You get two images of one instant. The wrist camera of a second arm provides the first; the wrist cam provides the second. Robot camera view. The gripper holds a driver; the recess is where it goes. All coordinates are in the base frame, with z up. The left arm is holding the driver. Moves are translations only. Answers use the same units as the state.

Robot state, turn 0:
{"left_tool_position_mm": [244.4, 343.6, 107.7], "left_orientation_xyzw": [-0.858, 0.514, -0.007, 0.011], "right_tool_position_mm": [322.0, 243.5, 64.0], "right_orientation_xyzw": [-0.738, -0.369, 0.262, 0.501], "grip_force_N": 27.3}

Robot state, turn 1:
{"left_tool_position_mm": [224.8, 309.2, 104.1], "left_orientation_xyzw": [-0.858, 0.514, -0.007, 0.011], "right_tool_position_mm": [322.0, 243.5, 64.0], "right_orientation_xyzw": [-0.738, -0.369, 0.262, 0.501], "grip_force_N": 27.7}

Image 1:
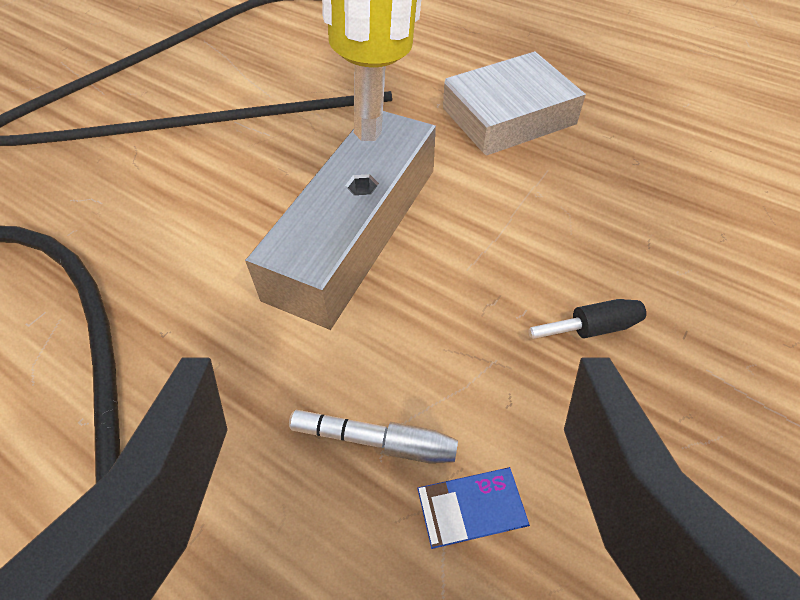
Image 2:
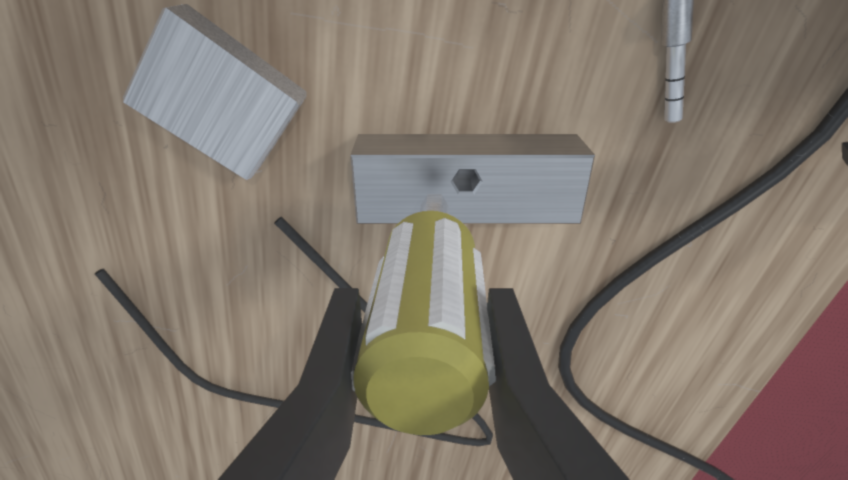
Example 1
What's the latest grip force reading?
27.7 N
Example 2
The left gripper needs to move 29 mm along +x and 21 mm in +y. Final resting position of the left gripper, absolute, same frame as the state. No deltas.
[253.8, 330.2, 104.1]
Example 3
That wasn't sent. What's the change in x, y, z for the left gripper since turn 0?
[-19.6, -34.4, -3.6]
